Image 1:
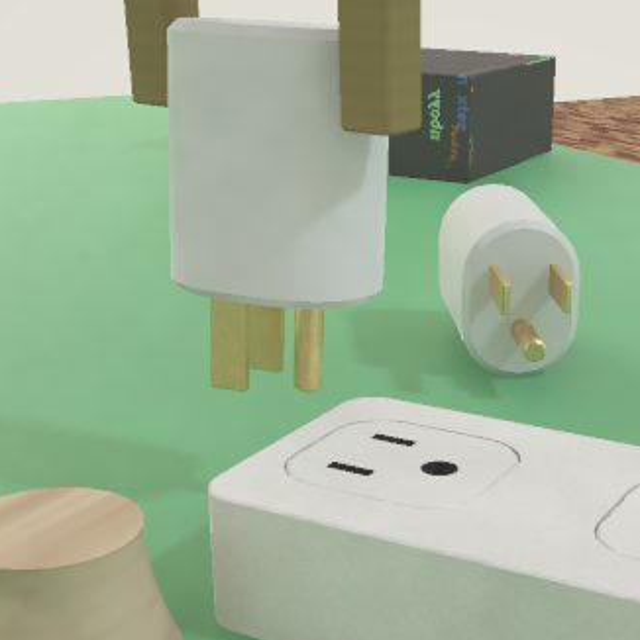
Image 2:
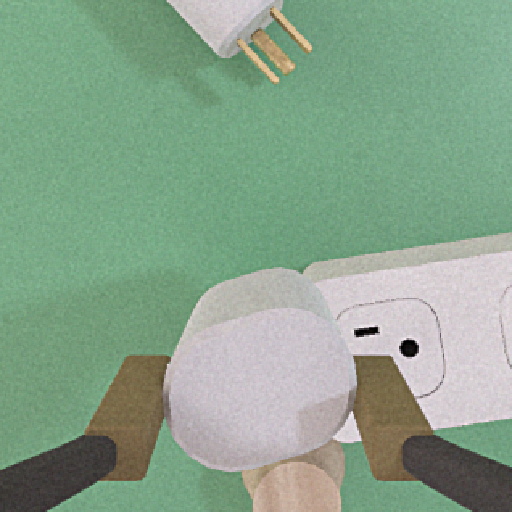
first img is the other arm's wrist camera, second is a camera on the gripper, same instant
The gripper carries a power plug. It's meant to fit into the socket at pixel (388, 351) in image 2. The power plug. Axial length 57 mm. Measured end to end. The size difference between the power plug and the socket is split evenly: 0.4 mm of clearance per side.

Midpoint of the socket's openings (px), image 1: [403, 460]
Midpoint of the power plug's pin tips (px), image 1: [275, 383]
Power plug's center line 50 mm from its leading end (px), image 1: [279, 73]
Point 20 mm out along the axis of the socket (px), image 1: [404, 328]
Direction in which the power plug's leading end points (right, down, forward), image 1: [-0.05, 0.94, 0.33]
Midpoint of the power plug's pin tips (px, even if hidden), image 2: [259, 307]
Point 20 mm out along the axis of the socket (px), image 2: [407, 384]
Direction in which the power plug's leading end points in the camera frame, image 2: [0.00, 0.08, 1.00]
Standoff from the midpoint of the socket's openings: 0.5 mm
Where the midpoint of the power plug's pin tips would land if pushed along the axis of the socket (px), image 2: [259, 306]
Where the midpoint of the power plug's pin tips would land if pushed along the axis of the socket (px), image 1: [275, 386]

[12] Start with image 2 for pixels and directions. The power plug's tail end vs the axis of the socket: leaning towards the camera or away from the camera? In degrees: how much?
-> Towards, 3 degrees

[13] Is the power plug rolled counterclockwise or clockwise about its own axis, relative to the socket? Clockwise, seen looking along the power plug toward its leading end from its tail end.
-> Counterclockwise

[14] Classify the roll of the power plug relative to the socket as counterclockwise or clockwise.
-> Counterclockwise

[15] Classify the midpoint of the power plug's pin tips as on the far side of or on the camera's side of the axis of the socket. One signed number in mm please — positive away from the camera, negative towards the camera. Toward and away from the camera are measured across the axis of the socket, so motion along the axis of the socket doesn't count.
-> -23.0

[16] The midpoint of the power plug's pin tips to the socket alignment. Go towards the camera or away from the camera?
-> Away
